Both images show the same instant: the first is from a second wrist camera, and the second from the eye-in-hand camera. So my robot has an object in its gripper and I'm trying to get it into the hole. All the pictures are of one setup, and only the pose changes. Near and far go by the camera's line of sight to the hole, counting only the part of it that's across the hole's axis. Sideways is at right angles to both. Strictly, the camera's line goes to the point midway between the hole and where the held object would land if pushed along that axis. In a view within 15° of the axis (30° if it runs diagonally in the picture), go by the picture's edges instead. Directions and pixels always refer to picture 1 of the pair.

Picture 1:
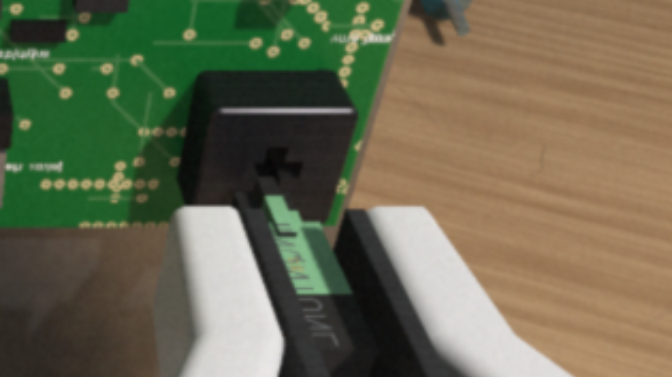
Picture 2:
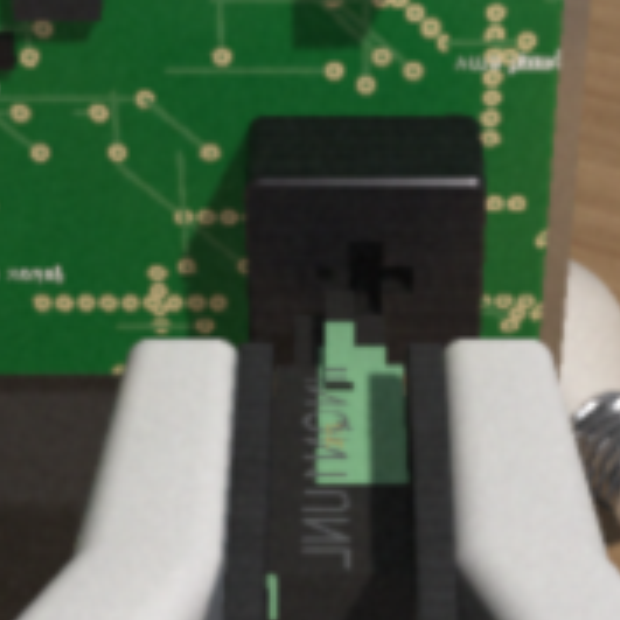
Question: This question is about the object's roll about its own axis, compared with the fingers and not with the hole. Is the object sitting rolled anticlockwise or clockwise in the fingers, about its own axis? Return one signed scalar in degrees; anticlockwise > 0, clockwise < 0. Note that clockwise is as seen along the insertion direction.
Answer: 0
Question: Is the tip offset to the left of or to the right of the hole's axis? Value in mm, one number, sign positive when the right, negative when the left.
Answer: -2.6
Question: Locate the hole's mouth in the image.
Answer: (272, 170)

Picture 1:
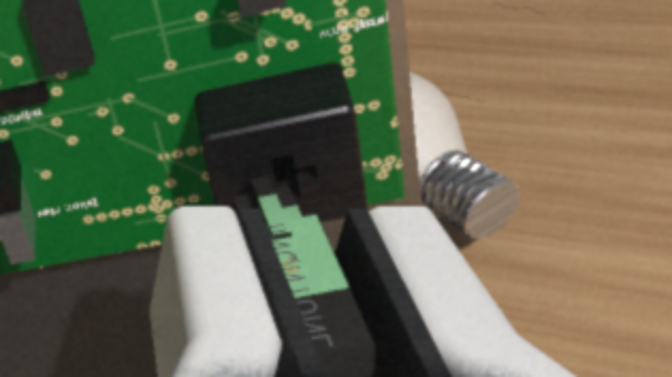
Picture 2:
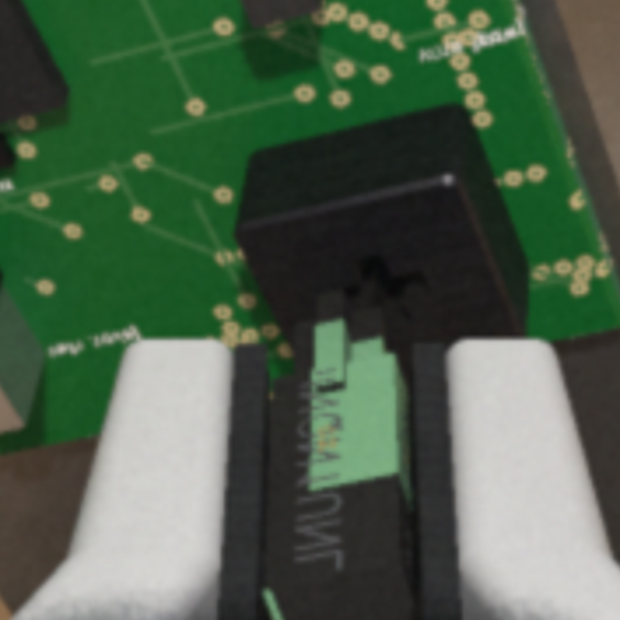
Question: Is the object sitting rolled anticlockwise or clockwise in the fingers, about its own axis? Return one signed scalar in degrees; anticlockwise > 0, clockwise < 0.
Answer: 15
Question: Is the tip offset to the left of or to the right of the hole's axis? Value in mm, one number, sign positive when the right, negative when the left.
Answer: -3.4
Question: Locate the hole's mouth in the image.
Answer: (286, 178)
